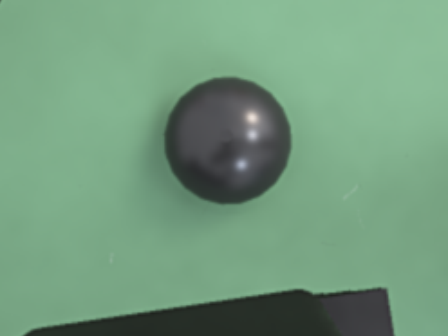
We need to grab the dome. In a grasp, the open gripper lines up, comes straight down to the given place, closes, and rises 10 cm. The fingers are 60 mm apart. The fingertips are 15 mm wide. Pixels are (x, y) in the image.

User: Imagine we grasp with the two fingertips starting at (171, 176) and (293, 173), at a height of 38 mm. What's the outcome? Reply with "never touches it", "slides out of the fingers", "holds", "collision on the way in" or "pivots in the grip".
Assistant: never touches it
